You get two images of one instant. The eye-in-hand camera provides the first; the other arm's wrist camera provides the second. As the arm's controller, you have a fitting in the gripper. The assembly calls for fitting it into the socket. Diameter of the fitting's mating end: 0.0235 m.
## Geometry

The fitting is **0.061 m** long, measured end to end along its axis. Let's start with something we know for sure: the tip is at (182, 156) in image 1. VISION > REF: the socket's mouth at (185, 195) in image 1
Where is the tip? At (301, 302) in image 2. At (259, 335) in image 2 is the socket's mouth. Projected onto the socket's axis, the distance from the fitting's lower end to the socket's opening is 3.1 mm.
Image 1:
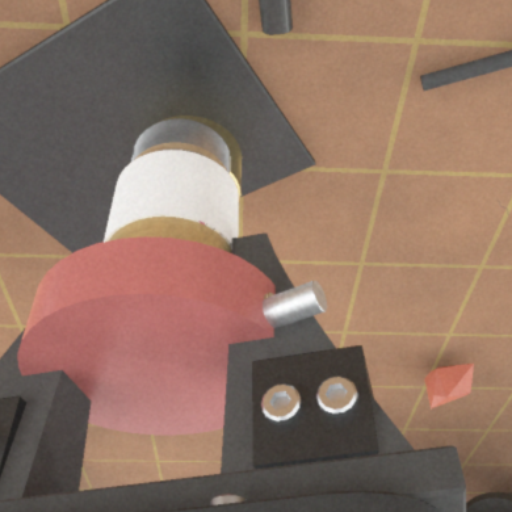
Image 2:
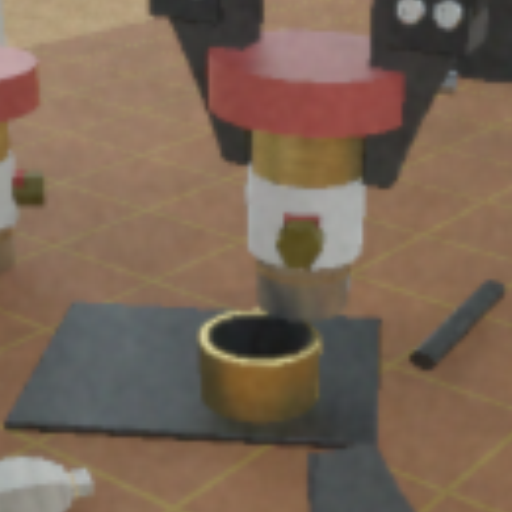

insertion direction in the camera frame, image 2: [-0.03, 0.85, 0.52]
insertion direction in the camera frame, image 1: [-0.01, -0.72, 0.69]
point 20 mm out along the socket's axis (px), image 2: (260, 258)
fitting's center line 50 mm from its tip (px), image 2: (310, 102)
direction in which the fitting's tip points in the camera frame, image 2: [-0.04, 0.85, 0.53]
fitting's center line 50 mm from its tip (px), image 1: (163, 325)
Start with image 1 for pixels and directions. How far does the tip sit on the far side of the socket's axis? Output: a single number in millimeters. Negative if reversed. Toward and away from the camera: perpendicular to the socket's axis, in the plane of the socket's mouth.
-16
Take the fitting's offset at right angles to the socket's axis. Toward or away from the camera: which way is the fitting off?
Toward the camera
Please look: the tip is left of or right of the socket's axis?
left
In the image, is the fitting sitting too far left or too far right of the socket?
Left
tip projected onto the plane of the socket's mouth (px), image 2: (301, 313)
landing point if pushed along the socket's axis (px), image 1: (183, 148)
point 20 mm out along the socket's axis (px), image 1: (178, 251)
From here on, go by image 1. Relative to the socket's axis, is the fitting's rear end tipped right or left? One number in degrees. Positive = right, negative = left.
1
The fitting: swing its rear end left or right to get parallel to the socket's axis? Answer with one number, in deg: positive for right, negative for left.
-1
